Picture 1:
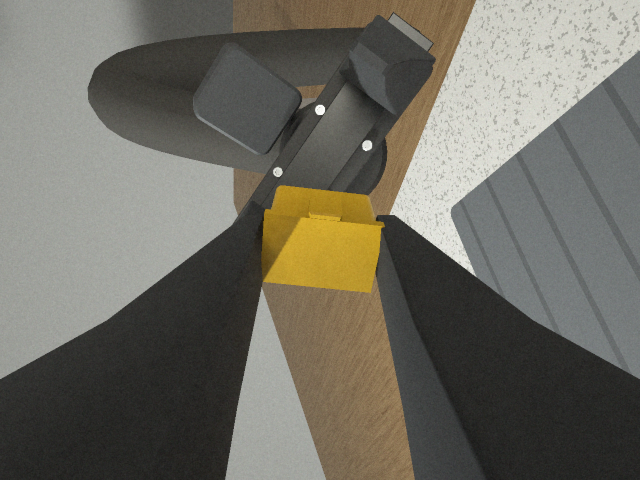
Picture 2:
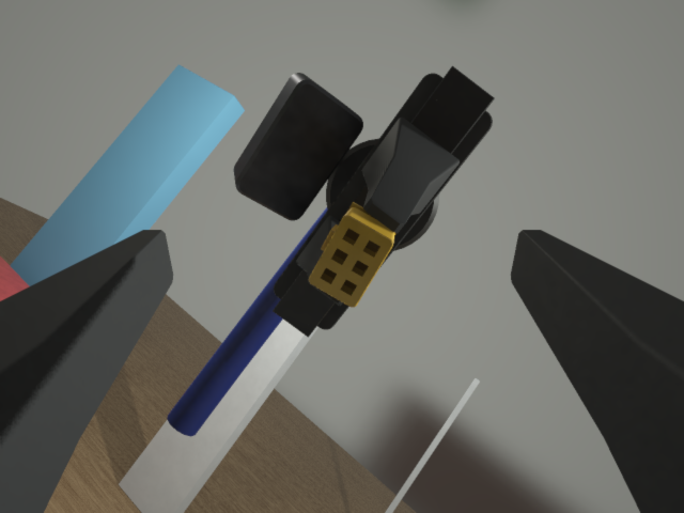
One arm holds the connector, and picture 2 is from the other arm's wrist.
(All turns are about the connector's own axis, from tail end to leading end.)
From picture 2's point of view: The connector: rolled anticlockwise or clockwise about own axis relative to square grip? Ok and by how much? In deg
anticlockwise, 7 degrees

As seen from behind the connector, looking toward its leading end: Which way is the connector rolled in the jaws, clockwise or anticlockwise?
clockwise

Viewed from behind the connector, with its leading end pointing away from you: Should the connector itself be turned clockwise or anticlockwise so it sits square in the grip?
anticlockwise

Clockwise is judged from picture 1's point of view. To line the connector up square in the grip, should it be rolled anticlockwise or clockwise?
anticlockwise
